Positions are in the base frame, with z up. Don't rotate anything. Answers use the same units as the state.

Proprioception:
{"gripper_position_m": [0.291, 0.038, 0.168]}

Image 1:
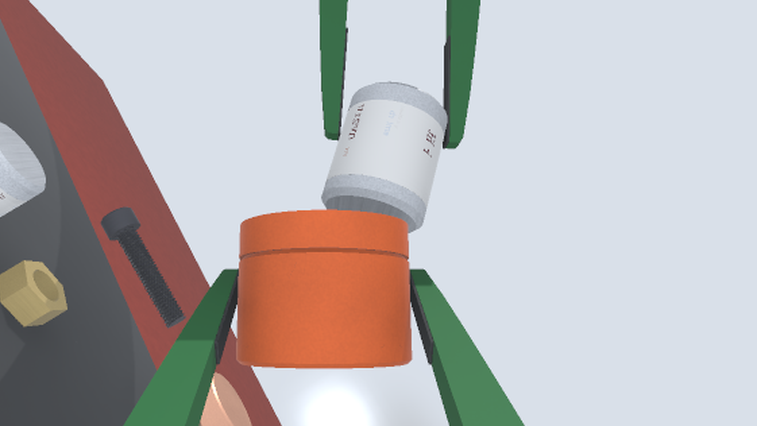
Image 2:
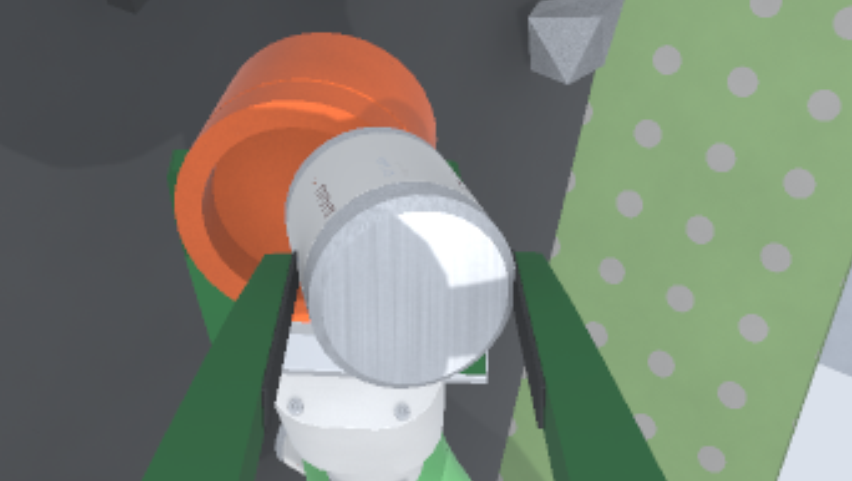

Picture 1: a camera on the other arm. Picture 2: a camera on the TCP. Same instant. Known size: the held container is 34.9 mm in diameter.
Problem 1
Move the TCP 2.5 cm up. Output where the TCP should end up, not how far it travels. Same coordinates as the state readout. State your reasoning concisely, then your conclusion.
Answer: Now at [0.291, 0.038, 0.168]
Move by [0.000, 0.000, 0.025]
x: 0.291 + 0.000 = 0.291
y: 0.038 + 0.000 = 0.038
z: 0.168 + 0.025 = 0.193
Final answer: [0.291, 0.038, 0.193]
